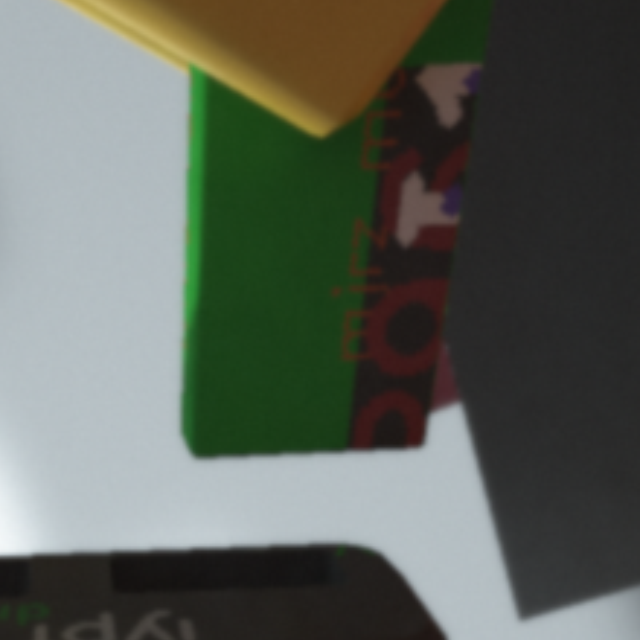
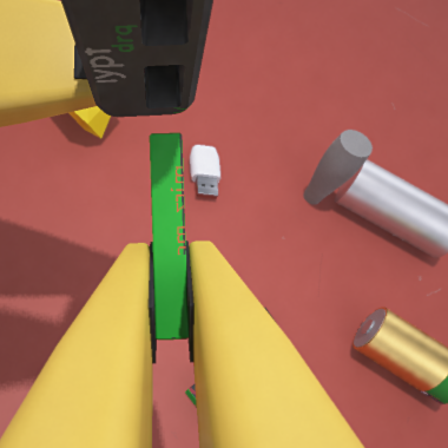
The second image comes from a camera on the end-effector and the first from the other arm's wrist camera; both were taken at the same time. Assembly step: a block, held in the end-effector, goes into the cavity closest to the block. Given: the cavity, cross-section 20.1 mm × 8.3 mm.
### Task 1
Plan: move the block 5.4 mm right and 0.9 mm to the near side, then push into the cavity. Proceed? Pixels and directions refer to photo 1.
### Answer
Not yet. That move goes the wrong way. Shift the block 5.4 mm left and 0.9 mm to the near side. Then slide it straight in.
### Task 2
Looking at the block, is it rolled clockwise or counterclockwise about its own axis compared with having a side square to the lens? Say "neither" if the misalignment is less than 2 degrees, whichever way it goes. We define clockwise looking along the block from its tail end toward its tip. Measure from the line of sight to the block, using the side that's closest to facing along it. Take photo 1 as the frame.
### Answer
counterclockwise
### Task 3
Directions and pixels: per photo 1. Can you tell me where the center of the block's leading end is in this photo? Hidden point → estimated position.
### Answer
(299, 443)
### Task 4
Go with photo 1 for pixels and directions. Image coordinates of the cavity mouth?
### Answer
(225, 570)
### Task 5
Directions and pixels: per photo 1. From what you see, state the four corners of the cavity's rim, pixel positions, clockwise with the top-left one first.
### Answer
(108, 557), (330, 549), (351, 585), (113, 593)
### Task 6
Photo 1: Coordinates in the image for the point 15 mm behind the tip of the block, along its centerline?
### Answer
(316, 241)
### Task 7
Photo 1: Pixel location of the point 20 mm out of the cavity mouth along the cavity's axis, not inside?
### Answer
(237, 327)
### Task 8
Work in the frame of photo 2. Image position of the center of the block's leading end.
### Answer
(166, 146)
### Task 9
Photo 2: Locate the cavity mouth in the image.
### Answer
(164, 88)
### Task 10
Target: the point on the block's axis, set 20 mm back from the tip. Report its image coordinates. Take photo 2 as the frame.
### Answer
(168, 233)
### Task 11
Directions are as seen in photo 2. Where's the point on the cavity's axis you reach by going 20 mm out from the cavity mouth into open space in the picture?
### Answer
(169, 180)
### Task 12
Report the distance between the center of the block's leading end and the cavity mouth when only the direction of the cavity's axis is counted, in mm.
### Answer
10.9
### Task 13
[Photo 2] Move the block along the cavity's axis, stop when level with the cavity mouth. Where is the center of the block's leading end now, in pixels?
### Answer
(163, 99)
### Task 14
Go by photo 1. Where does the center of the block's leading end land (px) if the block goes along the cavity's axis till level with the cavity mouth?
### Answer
(288, 568)
